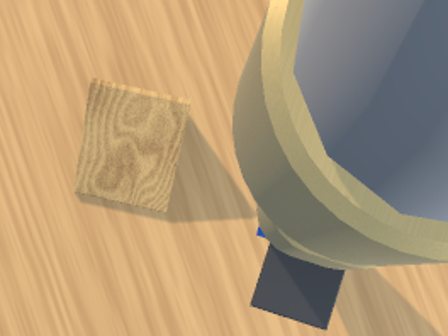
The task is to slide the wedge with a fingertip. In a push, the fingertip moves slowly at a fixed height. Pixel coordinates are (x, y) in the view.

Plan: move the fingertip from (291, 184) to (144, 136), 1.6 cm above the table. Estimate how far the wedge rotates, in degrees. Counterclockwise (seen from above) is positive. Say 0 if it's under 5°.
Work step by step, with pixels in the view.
In the view, it goes mostly left.
The center of mass is at (133, 135).
The push's line passes through the center of mass.
Pushing left, through the center of mass, slides it with almost no turn.
Answer: 0
